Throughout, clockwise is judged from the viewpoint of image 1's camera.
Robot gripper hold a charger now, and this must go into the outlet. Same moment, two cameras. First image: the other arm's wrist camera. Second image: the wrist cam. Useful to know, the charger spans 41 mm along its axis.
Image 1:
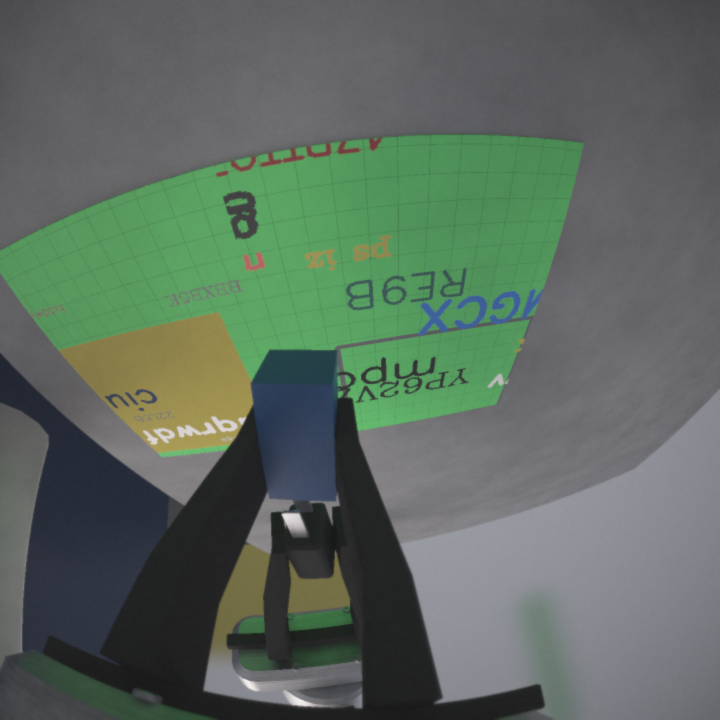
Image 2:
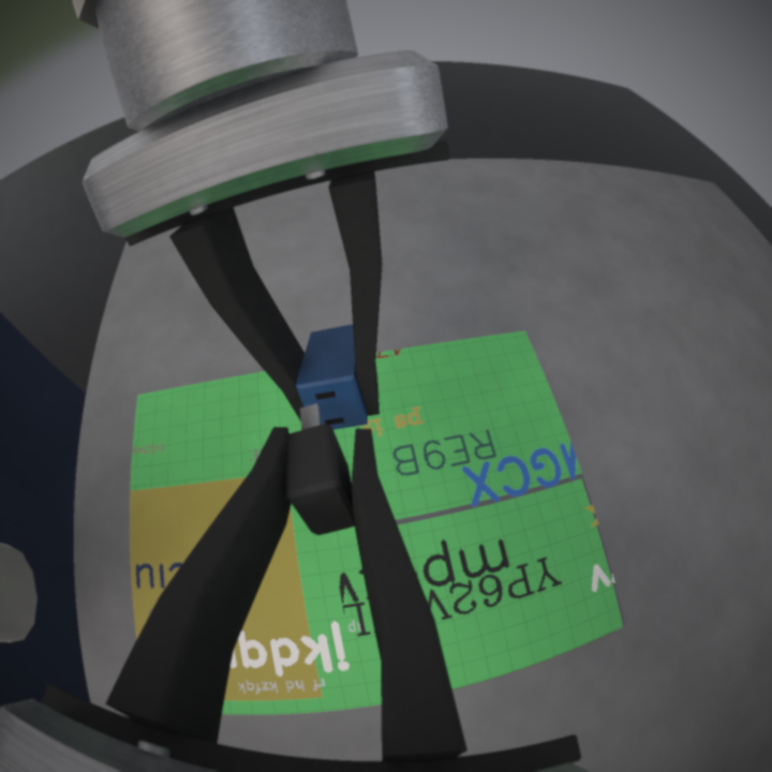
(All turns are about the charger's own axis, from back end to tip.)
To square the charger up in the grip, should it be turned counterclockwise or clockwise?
counterclockwise
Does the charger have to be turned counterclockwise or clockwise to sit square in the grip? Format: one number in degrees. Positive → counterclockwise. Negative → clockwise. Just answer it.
13
